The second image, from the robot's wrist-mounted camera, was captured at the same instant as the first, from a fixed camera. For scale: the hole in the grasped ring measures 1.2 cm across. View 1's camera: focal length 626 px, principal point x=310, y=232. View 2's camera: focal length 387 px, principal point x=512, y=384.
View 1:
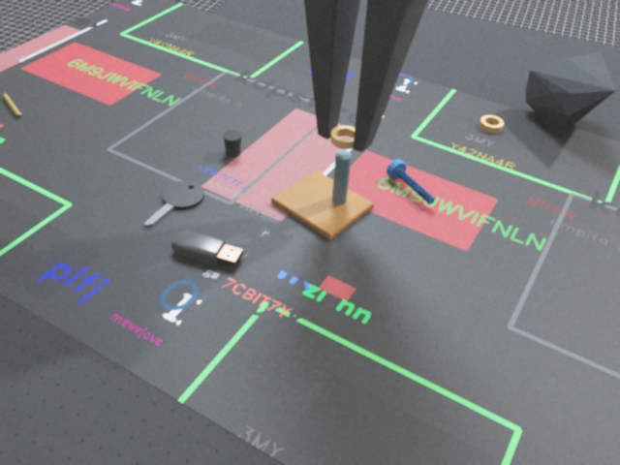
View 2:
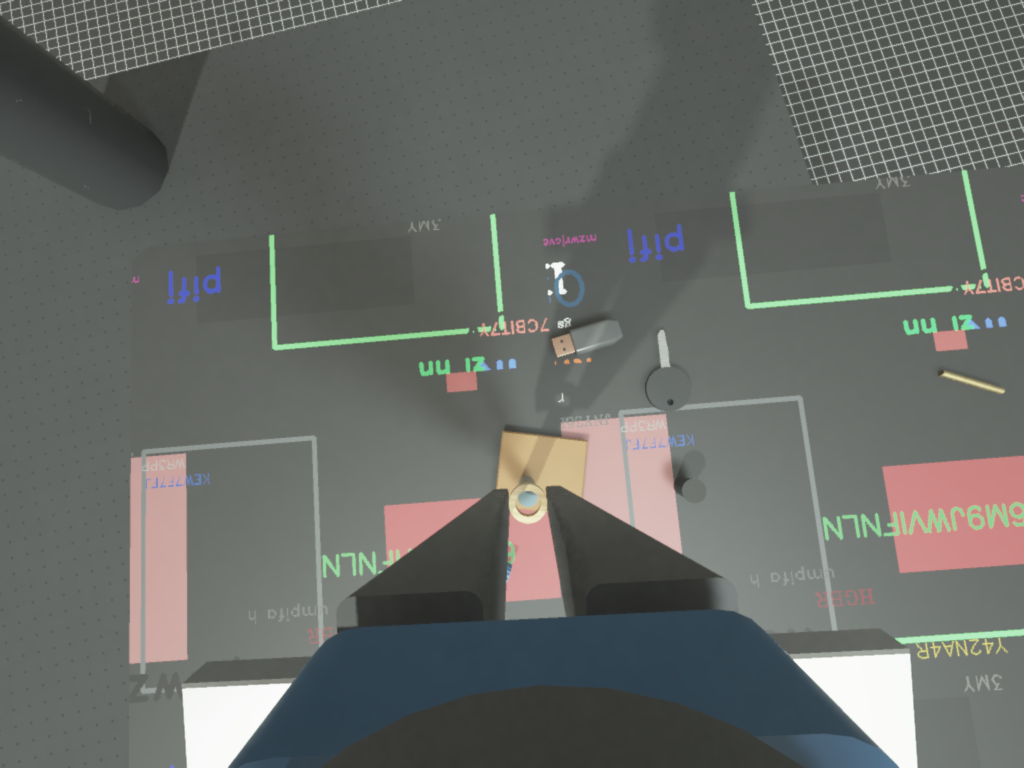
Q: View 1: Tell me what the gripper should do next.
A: It's lined up and straight, so guide it straight on.
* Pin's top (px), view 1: x=343, y=154
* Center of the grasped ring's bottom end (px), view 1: x=345, y=141
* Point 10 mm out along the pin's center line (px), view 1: x=344, y=141
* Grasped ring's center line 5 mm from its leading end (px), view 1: x=345, y=134
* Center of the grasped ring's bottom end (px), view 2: x=527, y=501
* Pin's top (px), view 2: x=527, y=496
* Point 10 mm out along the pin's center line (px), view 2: x=528, y=501
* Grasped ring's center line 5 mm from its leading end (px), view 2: x=527, y=503
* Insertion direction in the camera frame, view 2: [0.03, 0.09, 1.00]
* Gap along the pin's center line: 10 mm
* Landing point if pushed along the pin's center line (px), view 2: x=527, y=496
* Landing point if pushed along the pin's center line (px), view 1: x=343, y=154
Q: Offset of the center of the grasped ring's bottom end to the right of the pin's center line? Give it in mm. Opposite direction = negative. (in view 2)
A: 0
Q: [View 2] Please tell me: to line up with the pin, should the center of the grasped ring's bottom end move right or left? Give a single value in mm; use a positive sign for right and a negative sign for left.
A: 0
